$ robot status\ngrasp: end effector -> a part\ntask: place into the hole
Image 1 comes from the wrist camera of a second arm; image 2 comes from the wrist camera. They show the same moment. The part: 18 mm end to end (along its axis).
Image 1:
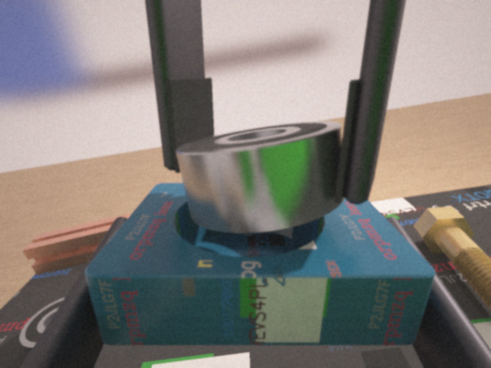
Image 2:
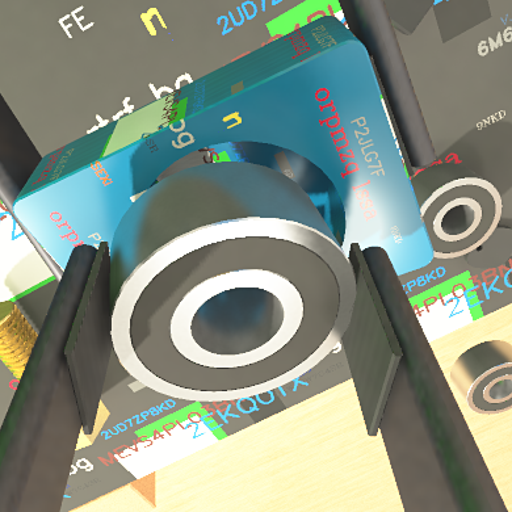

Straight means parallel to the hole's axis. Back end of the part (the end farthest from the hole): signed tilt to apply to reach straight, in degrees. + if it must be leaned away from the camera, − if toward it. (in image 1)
-5°
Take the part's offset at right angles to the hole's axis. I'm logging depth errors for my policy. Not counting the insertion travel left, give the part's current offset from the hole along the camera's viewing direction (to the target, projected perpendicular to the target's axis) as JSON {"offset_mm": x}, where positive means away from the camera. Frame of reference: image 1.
{"offset_mm": -1}
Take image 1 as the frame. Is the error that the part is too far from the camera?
No
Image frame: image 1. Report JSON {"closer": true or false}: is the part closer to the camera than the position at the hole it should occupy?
{"closer": true}
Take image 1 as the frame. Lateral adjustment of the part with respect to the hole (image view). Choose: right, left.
Left
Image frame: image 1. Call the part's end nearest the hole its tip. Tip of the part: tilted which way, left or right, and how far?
9° to the right
